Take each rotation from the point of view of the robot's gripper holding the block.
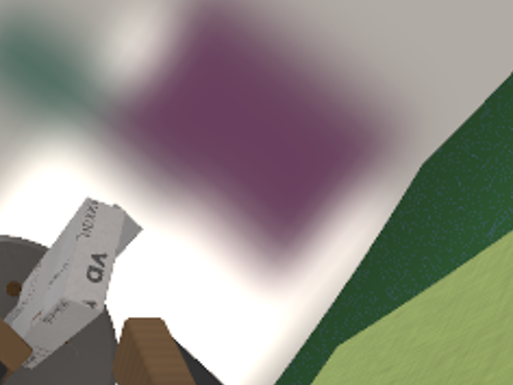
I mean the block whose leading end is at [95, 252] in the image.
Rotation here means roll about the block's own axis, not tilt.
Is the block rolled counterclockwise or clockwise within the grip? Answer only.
Clockwise
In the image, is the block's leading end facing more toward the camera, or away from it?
Toward
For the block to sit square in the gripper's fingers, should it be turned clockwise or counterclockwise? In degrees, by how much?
27 deg counterclockwise
